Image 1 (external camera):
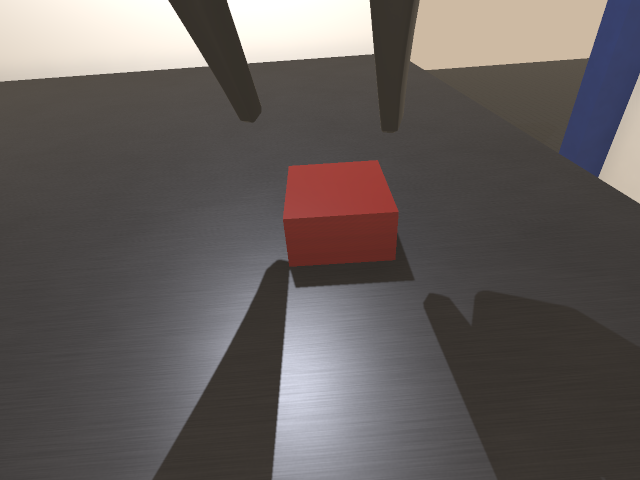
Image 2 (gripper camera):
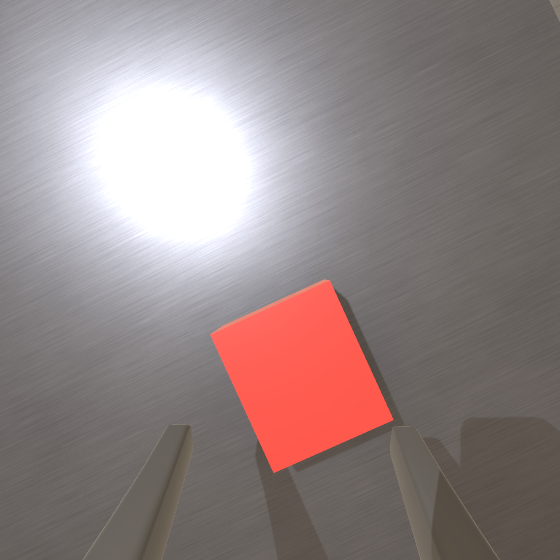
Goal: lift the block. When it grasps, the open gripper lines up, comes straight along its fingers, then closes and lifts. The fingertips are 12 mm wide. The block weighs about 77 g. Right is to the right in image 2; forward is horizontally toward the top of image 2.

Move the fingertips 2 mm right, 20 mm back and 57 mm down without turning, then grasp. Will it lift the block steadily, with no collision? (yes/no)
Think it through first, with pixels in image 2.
Open fingertips: (226, 429) and (362, 431)
Their height above the table: 6 mm
Way in: clear.
The fingers overlap it by 23 mm from their tips.
They meet a corner or a slope.
That's too steep for friction to hold.
Answer: no

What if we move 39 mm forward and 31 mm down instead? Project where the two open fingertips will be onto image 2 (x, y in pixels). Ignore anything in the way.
(211, 304) and (371, 304)

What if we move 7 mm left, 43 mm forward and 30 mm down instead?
(191, 294) and (352, 294)

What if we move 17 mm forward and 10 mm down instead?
(199, 374) and (383, 375)

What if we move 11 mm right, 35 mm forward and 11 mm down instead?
(231, 319) and (415, 320)
